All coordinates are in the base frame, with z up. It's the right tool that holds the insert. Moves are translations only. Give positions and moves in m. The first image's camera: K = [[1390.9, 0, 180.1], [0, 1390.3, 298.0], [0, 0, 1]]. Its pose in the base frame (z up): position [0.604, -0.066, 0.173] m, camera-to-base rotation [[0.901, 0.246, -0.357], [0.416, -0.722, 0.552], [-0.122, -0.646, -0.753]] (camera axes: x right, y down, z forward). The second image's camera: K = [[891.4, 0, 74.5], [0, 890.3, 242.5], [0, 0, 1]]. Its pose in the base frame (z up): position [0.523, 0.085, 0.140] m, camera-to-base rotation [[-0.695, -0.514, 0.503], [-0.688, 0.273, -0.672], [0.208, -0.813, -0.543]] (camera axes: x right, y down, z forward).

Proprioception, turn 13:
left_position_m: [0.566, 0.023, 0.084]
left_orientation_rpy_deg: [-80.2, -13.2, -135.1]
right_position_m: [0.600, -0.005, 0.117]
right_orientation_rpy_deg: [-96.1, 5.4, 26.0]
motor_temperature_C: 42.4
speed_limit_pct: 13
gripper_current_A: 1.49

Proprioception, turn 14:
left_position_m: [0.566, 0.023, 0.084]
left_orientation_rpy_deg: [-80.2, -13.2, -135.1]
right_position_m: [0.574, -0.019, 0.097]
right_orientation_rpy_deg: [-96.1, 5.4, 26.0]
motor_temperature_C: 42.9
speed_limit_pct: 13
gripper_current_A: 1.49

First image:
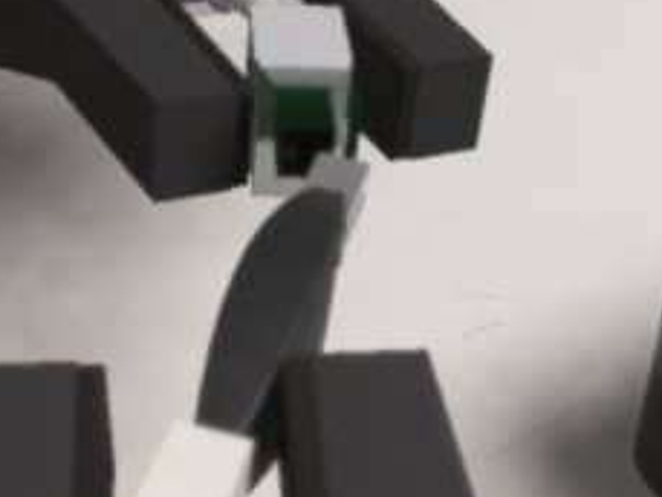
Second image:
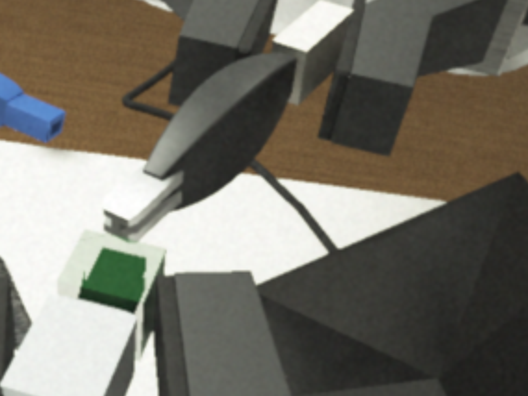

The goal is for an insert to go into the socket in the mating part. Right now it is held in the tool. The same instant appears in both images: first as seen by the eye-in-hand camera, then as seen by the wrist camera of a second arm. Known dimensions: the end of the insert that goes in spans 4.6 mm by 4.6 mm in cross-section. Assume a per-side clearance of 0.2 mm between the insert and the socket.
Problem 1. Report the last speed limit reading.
13%
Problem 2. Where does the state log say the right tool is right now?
[0.574, -0.019, 0.097]
